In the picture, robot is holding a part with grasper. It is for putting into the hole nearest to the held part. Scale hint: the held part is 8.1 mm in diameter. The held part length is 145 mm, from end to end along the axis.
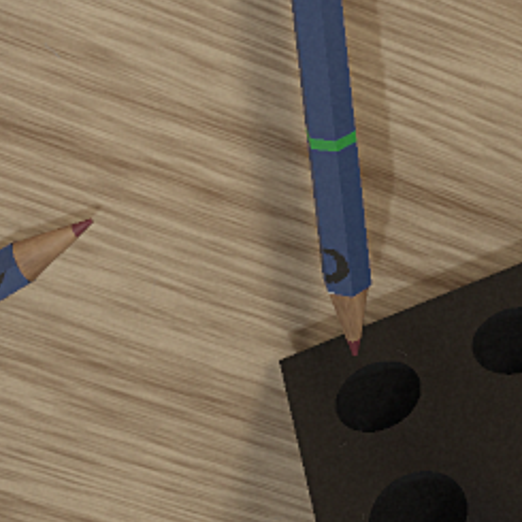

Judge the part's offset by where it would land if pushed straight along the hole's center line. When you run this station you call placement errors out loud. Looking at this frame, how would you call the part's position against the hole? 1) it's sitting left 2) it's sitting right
1
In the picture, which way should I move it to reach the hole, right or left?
right
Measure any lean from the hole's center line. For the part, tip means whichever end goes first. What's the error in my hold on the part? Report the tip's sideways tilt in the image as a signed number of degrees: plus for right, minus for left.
-13°
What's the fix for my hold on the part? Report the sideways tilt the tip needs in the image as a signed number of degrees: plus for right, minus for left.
13°
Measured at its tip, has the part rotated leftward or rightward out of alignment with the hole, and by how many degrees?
Leftward, 13°
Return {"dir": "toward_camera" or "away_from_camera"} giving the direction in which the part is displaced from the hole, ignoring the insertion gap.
{"dir": "away_from_camera"}
